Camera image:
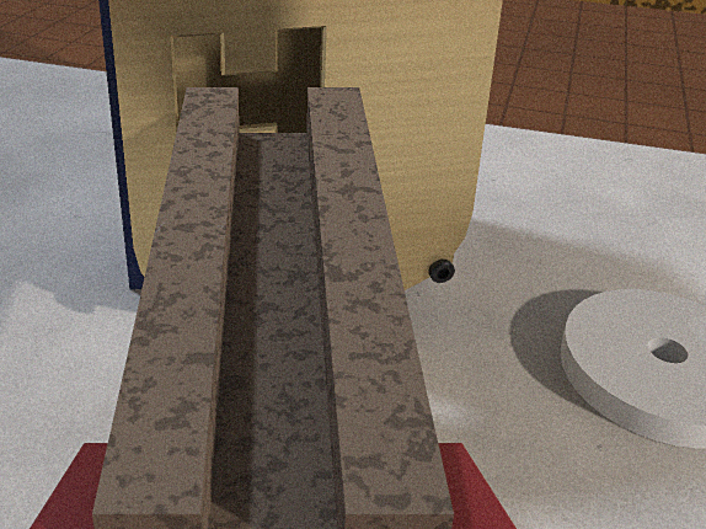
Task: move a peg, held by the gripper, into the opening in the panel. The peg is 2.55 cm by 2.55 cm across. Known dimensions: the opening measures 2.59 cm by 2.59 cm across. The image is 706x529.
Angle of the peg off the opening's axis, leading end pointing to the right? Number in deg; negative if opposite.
10

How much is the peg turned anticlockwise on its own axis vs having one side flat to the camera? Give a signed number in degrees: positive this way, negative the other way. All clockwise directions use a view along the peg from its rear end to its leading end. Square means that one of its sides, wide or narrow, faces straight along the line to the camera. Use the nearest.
0

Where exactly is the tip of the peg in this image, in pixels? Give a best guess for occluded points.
(273, 162)

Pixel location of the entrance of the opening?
(250, 102)

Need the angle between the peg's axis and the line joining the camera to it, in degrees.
30°

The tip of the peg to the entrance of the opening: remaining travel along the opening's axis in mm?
21.9 mm

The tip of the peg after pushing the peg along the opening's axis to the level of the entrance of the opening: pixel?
(250, 102)

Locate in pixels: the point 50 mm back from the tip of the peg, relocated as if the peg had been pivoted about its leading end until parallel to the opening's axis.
(360, 396)

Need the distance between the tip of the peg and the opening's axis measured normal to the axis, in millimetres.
0.1 mm
